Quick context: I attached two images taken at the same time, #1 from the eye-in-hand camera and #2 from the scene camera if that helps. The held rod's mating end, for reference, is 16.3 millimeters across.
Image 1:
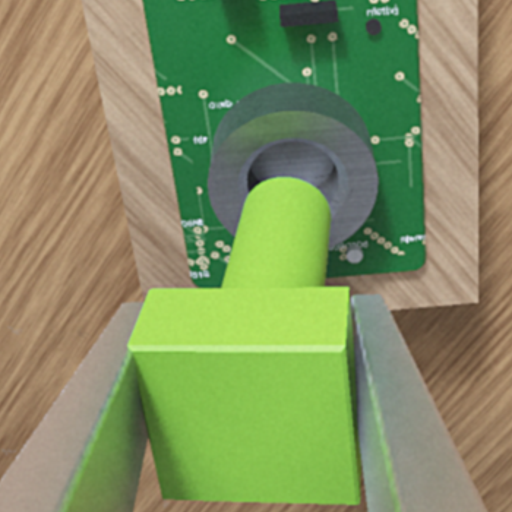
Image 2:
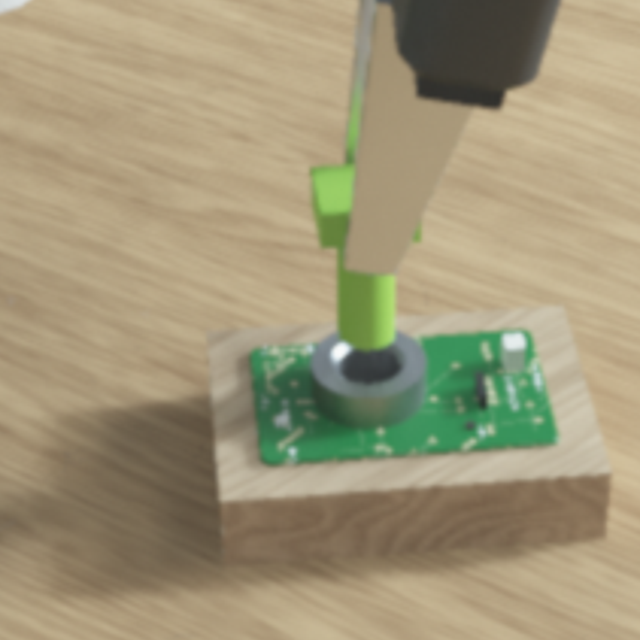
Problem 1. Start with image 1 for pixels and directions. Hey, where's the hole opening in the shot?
(293, 186)
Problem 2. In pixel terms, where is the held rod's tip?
(287, 215)
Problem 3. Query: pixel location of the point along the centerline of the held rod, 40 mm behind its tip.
(255, 383)
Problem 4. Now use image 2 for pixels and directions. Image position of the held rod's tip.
(366, 334)
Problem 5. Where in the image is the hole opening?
(368, 360)
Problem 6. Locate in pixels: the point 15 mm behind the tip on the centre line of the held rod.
(365, 289)
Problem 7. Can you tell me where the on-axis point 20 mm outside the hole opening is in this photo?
(368, 305)
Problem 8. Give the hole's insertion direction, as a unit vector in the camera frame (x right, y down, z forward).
[0.05, 0.76, 0.65]
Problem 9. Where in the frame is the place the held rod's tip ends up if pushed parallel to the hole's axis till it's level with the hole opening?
(366, 358)
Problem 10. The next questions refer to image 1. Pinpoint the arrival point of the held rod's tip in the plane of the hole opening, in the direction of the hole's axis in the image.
(286, 188)
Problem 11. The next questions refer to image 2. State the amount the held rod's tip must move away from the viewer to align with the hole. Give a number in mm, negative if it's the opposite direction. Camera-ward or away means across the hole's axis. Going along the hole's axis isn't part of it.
-1
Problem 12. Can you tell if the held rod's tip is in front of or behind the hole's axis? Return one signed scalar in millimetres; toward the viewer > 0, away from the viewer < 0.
-1
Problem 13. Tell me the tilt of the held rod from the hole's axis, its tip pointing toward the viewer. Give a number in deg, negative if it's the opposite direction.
7
